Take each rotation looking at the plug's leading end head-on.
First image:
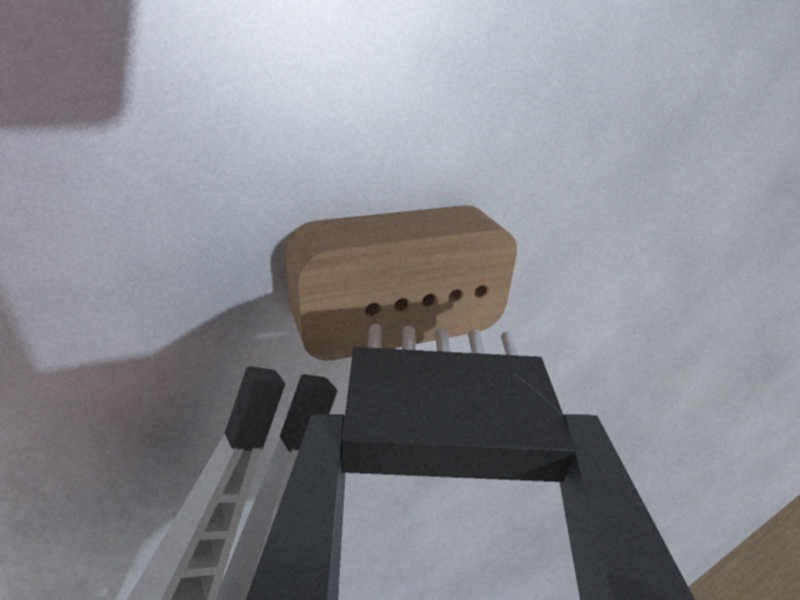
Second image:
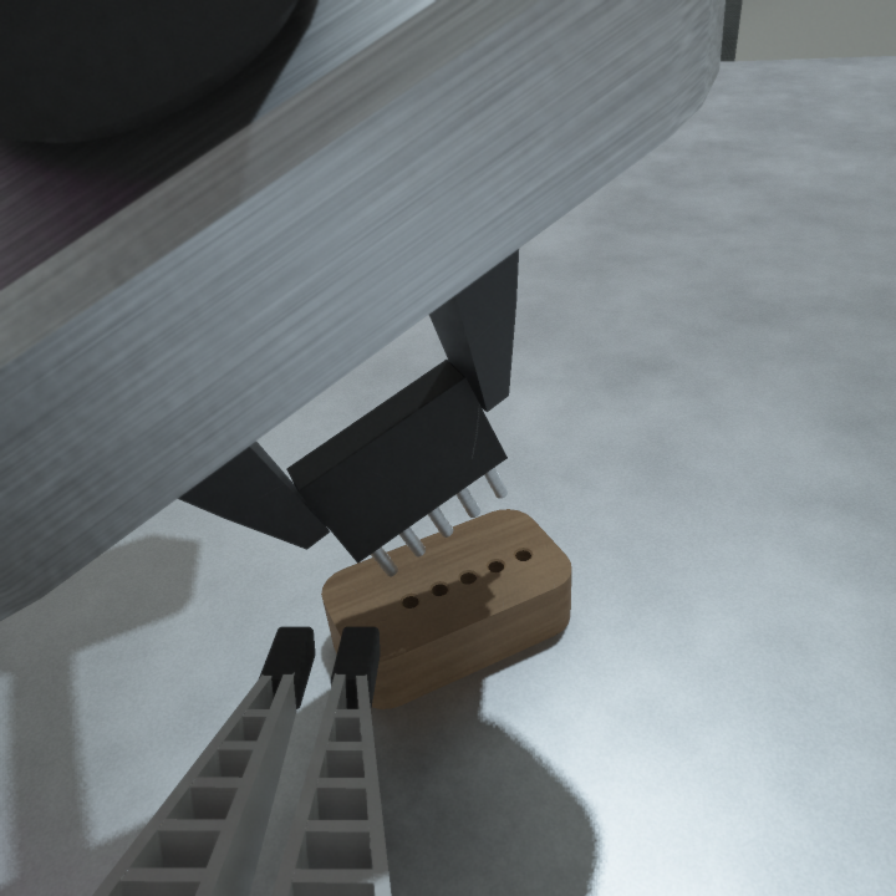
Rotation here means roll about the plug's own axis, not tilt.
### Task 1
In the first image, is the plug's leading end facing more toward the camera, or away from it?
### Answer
away
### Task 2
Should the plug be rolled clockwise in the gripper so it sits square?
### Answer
yes
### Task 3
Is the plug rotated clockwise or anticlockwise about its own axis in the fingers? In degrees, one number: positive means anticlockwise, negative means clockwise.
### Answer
+4
